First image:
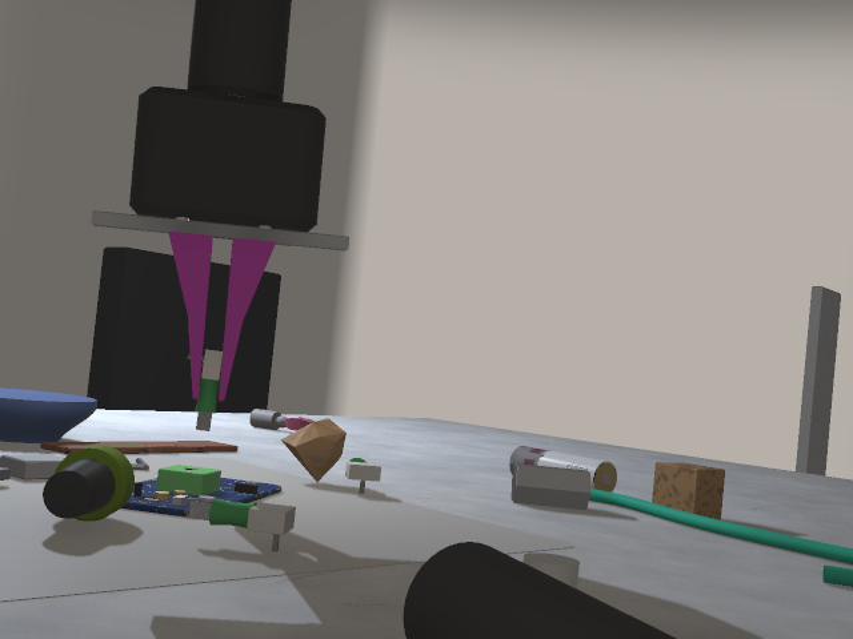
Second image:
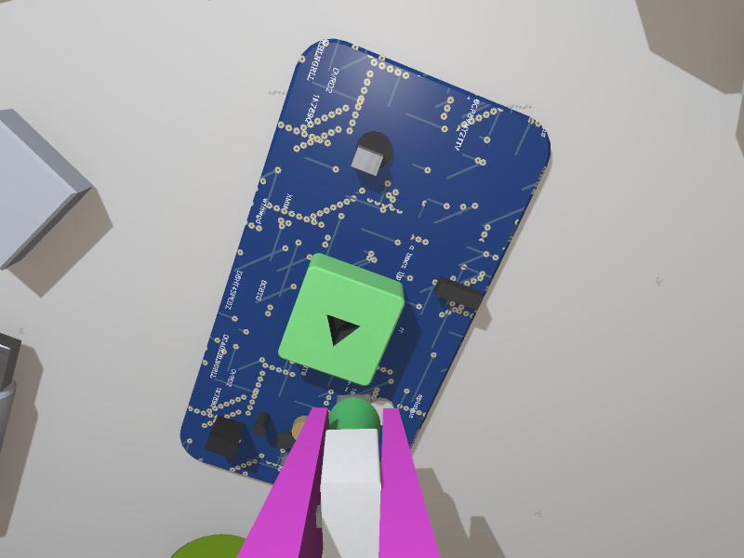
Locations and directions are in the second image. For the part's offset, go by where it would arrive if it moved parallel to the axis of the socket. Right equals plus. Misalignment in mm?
4.2 mm
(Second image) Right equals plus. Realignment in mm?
-4.2 mm
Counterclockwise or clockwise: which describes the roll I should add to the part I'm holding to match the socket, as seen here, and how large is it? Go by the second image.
Clockwise, 22°.
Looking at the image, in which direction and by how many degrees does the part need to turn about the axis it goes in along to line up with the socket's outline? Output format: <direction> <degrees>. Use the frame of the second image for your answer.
clockwise 22
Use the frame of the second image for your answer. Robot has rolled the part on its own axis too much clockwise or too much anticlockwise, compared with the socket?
anticlockwise
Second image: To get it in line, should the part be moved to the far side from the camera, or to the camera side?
To the camera side, 6.0 mm.
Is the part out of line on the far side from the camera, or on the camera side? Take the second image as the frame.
On the far side from the camera, 6.0 mm.
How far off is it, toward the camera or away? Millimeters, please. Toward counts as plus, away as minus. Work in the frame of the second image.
-6.0 mm
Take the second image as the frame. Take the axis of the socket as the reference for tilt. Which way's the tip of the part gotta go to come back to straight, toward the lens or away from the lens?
Toward
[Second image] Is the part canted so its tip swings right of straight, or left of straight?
Left
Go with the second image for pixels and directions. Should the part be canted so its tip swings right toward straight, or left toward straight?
Right
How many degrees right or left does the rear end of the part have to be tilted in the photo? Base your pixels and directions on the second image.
2° left.
